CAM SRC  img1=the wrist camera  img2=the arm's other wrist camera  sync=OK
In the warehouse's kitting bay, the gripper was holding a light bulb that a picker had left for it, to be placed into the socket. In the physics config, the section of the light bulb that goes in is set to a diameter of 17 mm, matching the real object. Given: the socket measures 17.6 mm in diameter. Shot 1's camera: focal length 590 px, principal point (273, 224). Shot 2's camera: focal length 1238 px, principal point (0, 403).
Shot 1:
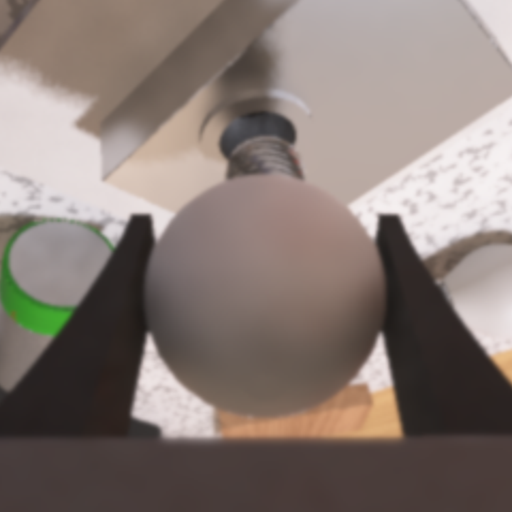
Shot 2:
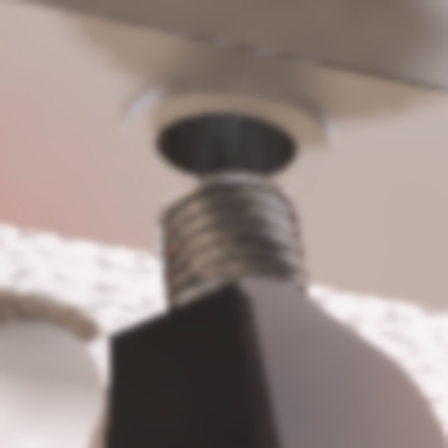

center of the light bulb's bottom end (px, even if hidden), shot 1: (265, 170)
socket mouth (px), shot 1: (258, 141)
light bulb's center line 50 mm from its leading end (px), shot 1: (265, 345)
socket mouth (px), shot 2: (225, 149)
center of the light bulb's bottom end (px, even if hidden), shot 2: (224, 218)
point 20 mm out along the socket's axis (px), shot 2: (209, 298)
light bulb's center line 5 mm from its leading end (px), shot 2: (229, 249)
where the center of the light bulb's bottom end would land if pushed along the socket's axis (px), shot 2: (232, 147)
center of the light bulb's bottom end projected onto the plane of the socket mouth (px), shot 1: (258, 137)
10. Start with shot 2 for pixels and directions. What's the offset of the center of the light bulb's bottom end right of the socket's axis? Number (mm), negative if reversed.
0.8
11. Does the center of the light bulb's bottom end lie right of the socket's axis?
yes
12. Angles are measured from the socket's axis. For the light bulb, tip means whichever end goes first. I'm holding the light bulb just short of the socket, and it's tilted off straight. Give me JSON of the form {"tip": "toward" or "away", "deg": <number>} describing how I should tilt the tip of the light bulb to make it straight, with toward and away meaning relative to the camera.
{"tip": "toward", "deg": 18}
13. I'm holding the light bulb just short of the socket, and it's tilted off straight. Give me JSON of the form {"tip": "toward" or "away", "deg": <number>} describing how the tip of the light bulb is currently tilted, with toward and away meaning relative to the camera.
{"tip": "away", "deg": 18}
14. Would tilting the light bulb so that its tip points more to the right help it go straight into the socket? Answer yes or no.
yes
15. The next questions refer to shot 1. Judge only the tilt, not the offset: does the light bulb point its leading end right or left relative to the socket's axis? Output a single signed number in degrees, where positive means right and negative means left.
6
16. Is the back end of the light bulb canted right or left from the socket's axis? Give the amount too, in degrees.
left, 6°
